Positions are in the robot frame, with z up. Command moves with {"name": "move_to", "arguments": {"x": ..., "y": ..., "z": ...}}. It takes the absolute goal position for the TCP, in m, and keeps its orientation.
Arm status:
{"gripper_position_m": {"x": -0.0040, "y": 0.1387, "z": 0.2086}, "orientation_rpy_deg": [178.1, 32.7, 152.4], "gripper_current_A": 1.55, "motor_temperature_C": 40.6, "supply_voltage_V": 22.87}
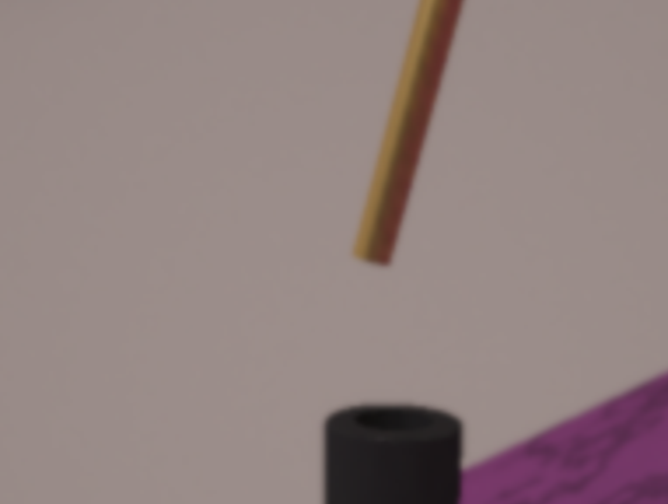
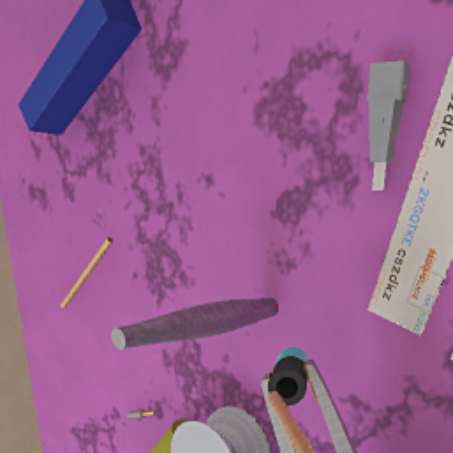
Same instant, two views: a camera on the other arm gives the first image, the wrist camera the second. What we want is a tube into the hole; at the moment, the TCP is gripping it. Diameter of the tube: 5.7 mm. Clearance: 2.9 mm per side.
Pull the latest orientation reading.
[178.1, 32.7, 152.4]
